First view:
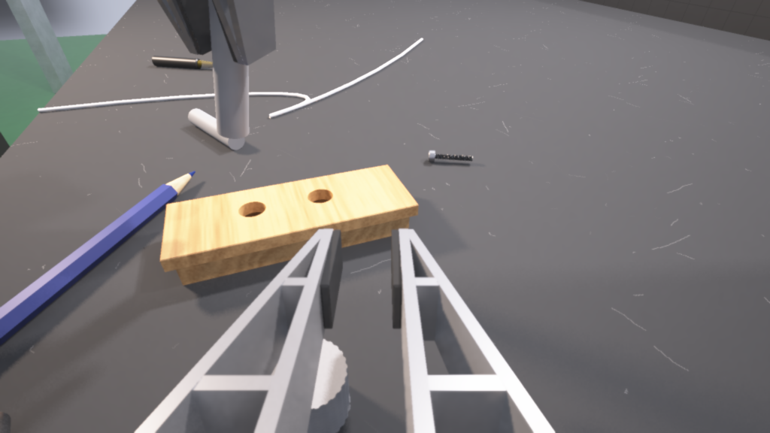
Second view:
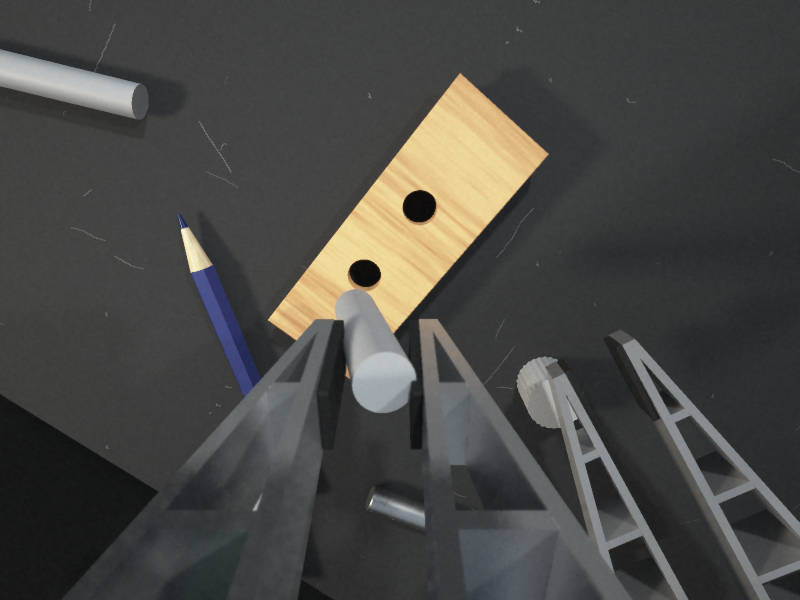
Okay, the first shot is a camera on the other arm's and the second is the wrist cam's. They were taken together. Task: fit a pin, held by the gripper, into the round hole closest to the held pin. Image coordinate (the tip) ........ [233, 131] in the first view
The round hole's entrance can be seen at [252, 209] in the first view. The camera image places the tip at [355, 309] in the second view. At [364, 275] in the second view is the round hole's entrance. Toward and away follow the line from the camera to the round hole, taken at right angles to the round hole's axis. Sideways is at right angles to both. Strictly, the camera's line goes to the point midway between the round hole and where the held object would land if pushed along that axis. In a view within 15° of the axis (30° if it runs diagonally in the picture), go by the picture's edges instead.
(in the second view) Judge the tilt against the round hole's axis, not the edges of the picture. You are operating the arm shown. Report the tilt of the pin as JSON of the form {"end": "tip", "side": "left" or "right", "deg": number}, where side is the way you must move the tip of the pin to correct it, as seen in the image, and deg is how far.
{"end": "tip", "side": "right", "deg": 8.7}

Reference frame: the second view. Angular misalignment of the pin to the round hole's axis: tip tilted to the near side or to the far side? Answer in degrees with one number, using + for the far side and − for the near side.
7.4

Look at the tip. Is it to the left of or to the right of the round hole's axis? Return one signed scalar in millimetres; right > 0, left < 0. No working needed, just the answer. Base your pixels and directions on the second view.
0.0
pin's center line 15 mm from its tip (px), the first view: [231, 96]
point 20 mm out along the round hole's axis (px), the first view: [243, 172]
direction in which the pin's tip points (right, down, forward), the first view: [-0.21, 0.77, 0.61]
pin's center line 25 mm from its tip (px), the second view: [364, 332]
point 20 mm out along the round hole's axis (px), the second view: [360, 290]
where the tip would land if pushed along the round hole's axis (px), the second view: [364, 275]
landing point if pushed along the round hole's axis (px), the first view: [252, 209]
